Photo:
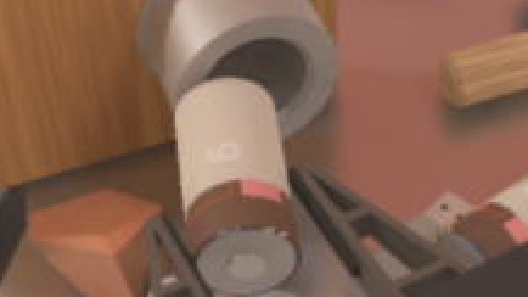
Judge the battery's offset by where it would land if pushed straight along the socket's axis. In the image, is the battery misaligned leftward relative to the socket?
Yes
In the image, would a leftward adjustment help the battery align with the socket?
No
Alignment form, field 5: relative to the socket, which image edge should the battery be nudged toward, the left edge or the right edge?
Right edge
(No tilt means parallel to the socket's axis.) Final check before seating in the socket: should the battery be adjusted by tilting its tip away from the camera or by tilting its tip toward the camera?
It should be adjusted by tilting its tip 3° toward the camera.
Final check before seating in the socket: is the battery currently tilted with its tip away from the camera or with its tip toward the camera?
It is tilted with its tip 3° away from the camera.
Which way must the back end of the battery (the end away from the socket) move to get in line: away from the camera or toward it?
Away from the camera
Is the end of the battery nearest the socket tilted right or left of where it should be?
right
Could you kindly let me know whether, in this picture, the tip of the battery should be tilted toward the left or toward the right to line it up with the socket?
The tip should be tilted toward the left.
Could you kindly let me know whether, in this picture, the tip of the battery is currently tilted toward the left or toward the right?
The tip is tilted toward the right.
